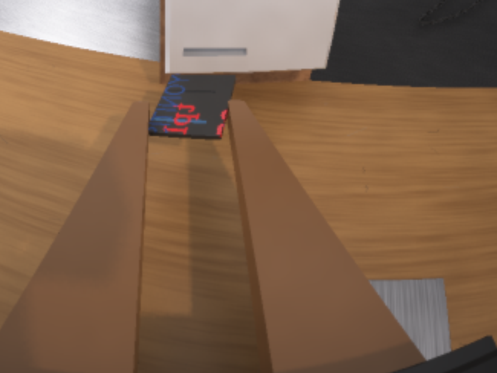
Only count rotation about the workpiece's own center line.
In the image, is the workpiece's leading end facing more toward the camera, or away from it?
Away

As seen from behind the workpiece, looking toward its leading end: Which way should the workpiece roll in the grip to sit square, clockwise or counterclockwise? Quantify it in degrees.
9° clockwise

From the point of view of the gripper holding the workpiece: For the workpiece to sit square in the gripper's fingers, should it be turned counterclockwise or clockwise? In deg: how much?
9° clockwise
